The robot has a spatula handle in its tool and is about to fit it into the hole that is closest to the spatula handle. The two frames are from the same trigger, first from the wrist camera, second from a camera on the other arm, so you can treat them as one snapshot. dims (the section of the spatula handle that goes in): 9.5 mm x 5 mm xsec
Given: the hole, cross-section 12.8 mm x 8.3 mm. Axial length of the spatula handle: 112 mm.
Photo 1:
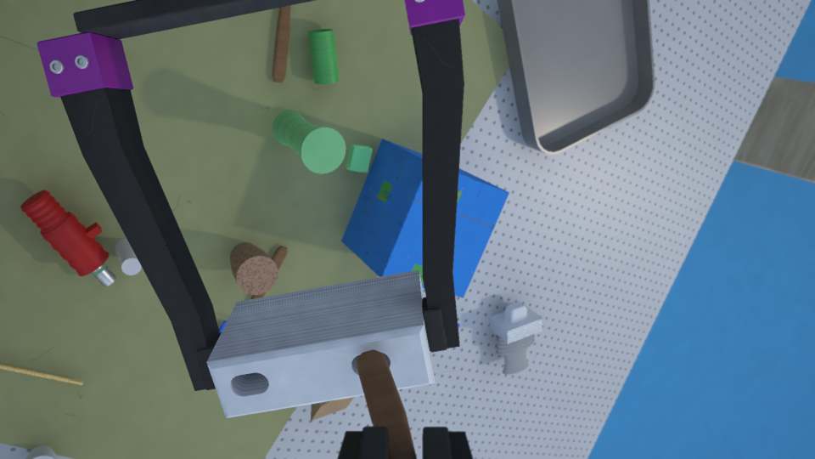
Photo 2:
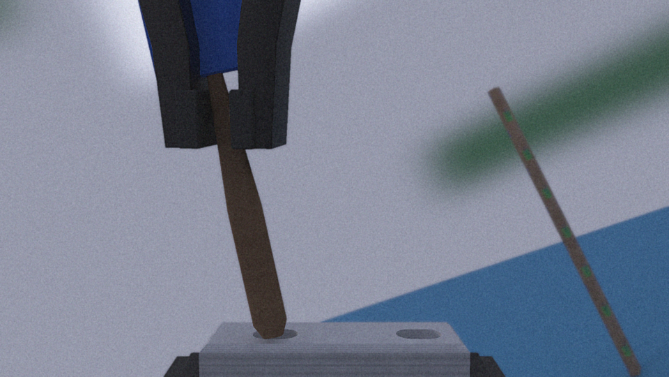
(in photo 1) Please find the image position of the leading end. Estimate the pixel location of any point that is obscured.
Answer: (368, 355)
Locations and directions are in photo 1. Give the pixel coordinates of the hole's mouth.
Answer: (370, 364)
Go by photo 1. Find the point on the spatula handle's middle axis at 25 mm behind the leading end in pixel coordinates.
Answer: (381, 395)
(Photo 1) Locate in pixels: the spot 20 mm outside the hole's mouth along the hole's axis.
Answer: (368, 402)
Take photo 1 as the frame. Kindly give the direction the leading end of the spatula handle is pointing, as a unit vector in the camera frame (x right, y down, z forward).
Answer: [-0.21, -0.27, 0.94]
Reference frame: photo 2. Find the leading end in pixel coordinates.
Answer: (273, 336)
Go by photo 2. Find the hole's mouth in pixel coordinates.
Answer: (275, 333)
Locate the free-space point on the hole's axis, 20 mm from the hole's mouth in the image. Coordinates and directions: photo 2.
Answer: (275, 263)
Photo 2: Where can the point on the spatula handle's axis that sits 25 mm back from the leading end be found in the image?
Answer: (253, 248)
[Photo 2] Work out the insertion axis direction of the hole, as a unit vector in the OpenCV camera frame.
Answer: [0.00, 1.00, 0.05]
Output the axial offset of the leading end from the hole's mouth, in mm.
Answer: 0.7
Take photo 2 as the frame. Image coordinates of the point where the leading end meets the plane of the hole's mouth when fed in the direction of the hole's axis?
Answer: (273, 338)
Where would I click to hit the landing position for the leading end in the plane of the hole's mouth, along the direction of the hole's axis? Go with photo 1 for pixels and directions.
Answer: (368, 353)
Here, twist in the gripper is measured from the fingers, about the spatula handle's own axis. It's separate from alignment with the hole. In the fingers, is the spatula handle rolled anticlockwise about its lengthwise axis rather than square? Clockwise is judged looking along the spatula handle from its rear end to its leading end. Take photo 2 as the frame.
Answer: Yes
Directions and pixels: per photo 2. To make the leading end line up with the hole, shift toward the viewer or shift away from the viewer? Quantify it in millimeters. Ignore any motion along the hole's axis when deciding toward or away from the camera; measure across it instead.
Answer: 3.9 mm away
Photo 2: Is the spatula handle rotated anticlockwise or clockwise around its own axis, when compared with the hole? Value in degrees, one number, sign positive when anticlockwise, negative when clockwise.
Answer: -1.5
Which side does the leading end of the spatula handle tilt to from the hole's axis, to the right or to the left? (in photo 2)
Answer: Right
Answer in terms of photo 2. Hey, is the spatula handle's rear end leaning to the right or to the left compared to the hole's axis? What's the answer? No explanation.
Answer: Left
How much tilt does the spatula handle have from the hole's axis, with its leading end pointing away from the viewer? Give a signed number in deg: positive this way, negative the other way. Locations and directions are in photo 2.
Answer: 1.4
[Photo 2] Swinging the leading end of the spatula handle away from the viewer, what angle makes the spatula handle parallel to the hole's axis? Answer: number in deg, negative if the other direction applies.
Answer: -1.4
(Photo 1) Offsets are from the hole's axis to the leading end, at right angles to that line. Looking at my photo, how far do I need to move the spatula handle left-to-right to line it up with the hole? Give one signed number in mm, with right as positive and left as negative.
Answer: +0.9 mm
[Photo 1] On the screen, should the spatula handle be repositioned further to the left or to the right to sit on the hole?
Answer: It should be repositioned further to the right.
